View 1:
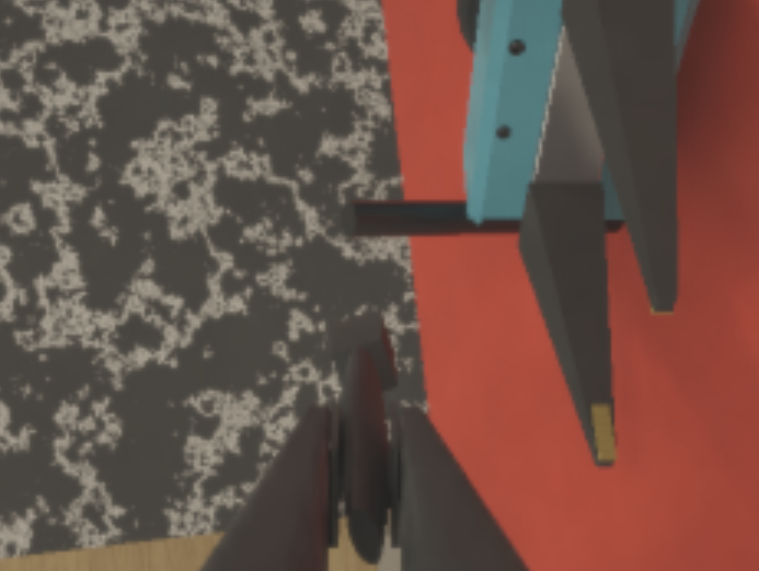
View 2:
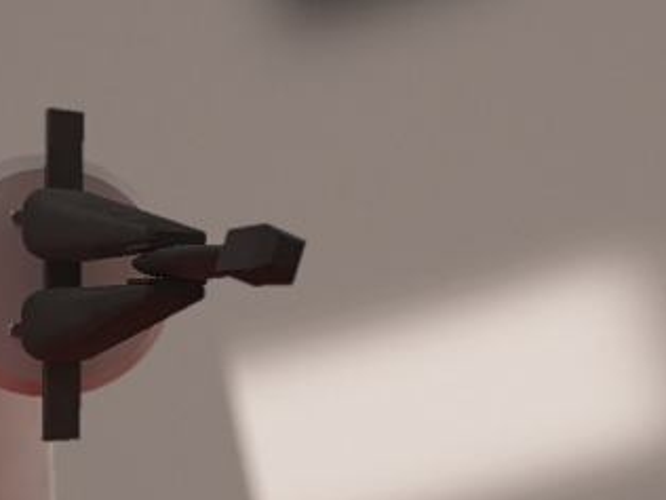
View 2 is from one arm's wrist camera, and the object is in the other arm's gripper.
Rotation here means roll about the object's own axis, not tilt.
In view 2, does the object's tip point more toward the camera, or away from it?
toward
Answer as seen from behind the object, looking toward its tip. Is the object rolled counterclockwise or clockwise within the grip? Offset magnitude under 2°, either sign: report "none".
counterclockwise
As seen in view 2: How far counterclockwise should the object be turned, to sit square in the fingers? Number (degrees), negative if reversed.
18.3
